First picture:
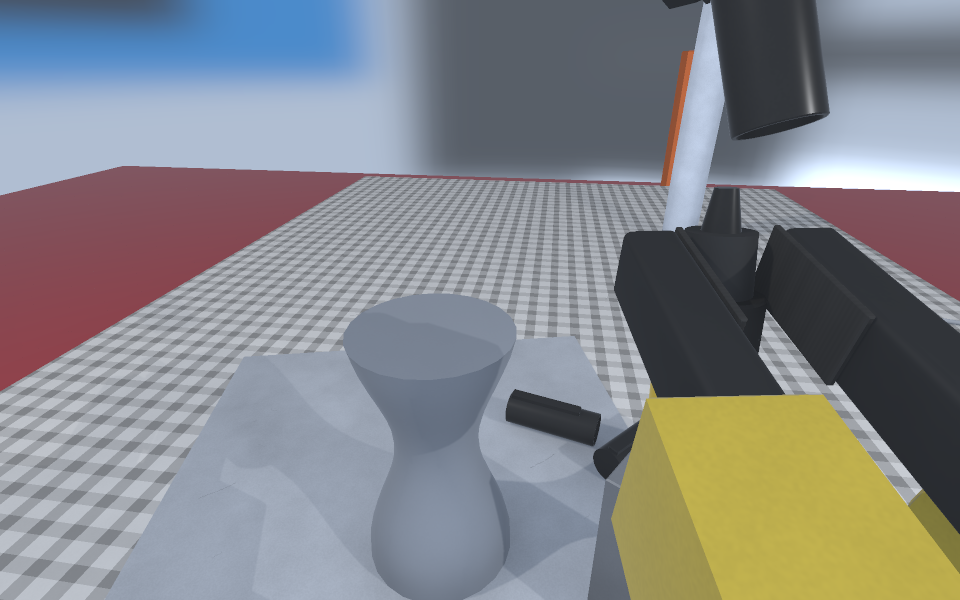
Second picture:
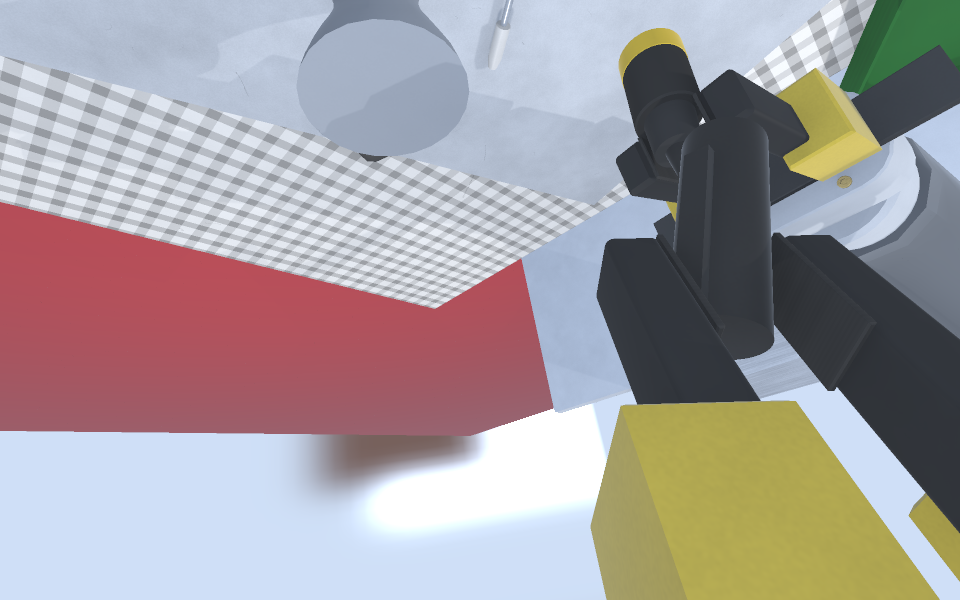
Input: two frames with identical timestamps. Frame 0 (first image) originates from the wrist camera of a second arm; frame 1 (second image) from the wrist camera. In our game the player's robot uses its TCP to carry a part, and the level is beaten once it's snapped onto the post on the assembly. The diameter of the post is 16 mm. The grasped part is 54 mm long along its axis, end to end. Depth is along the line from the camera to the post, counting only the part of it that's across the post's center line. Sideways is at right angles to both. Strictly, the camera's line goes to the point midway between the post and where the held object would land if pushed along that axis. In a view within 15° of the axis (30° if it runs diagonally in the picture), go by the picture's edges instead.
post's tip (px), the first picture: (726, 187)
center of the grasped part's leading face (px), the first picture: (777, 128)
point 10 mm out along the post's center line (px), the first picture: (733, 136)
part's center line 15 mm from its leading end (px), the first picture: (768, 60)
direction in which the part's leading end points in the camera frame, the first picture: [0.19, 0.98, 0.08]
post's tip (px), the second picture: (685, 172)
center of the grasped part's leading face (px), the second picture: (723, 147)
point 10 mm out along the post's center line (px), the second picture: (694, 198)
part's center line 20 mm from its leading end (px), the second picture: (721, 209)
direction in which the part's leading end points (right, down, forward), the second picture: [0.25, -0.85, 0.46]
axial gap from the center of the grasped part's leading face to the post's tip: 11.7 mm
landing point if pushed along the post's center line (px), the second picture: (711, 115)
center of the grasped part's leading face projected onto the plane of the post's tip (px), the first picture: (769, 181)
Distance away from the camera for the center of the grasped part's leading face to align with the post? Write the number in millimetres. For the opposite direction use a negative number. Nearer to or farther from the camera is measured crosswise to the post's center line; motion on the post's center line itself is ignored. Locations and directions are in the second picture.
18.6
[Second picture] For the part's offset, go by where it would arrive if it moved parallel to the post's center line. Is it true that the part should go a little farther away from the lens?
Yes
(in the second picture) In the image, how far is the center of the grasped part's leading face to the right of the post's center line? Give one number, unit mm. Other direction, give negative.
10.5
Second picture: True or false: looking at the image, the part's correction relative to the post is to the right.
False
